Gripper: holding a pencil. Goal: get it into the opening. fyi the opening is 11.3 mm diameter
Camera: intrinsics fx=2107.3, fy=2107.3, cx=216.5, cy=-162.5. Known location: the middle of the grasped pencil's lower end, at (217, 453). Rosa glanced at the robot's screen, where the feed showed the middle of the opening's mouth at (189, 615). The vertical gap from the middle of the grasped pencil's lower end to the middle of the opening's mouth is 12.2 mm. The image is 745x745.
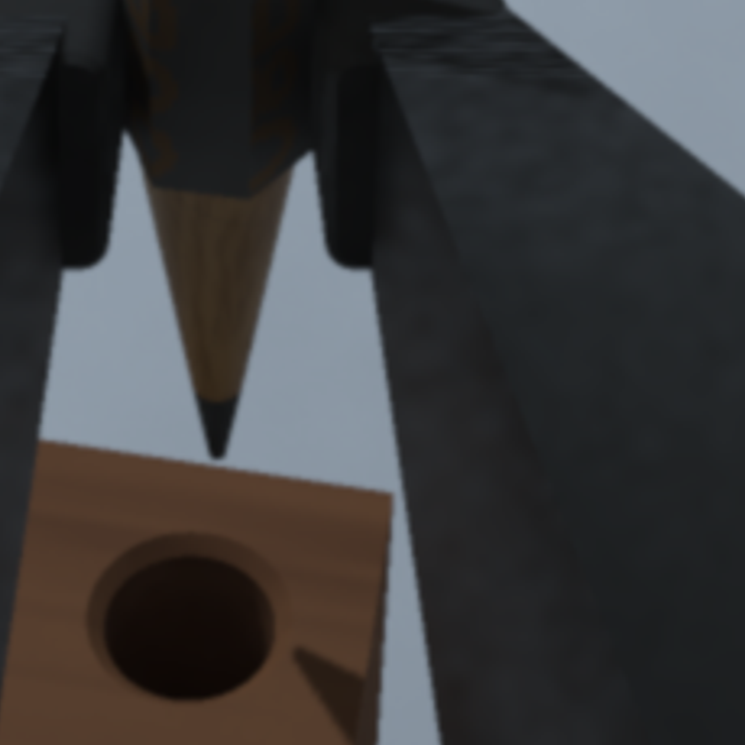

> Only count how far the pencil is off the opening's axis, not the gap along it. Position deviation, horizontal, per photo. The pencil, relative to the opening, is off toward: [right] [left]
Right
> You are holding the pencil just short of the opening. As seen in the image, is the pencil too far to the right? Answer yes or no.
Yes
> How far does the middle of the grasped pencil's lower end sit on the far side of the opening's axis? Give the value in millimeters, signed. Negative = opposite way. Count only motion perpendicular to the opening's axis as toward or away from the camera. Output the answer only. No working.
+2.6
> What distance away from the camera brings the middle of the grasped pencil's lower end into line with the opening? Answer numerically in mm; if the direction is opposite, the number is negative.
-2.6
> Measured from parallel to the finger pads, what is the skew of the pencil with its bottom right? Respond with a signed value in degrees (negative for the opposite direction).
0.0
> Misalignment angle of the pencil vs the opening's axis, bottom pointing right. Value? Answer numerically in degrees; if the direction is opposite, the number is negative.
0.0
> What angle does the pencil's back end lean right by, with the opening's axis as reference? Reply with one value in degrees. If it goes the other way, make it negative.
0.0
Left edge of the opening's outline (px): (102, 616)
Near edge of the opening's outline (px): (189, 690)
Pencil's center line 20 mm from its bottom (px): (217, 214)
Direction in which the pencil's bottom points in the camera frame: [0.00, 0.85, 0.53]
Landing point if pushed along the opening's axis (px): (217, 582)
